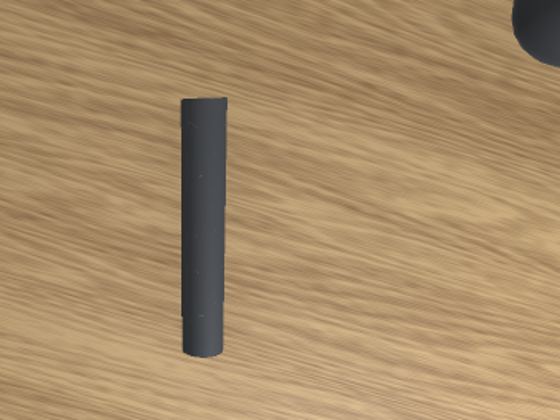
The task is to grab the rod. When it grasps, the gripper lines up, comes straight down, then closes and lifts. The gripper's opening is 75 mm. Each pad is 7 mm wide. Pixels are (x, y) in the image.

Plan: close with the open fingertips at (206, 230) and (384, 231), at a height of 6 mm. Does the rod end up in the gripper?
No
